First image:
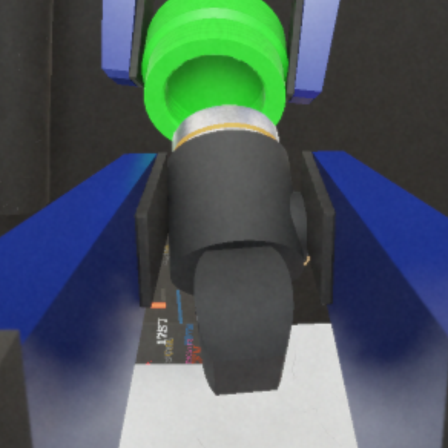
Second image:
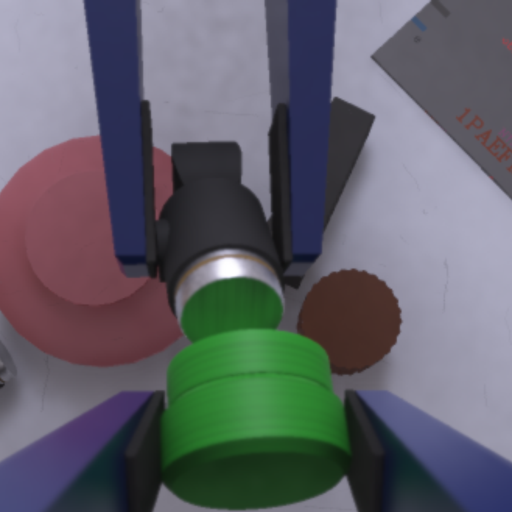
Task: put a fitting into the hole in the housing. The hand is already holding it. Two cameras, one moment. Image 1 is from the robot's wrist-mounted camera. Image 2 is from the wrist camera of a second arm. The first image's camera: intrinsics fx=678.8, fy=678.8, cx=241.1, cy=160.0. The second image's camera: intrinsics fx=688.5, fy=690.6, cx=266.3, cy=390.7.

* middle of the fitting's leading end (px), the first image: (224, 136)
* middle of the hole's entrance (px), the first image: (214, 99)
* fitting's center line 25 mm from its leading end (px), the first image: (234, 236)
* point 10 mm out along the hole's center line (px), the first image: (214, 126)
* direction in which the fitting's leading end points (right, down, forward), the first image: [-0.09, -0.82, 0.56]
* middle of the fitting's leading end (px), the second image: (232, 316)
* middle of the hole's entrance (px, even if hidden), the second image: (248, 372)
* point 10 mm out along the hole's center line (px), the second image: (244, 331)
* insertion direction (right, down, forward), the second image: [0.09, 0.89, -0.45]
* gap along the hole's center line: 13.7 mm
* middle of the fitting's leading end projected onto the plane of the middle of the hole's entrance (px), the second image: (236, 373)
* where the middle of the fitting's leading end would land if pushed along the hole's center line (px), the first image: (224, 99)
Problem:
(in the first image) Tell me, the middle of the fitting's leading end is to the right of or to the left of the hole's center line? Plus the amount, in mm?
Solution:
2.4 mm right
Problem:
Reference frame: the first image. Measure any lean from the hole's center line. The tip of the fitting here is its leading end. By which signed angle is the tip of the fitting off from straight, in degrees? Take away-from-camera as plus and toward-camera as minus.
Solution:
-14°
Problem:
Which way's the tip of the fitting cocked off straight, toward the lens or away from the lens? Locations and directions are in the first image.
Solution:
Toward
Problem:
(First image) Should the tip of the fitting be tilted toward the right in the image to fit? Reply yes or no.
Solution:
yes
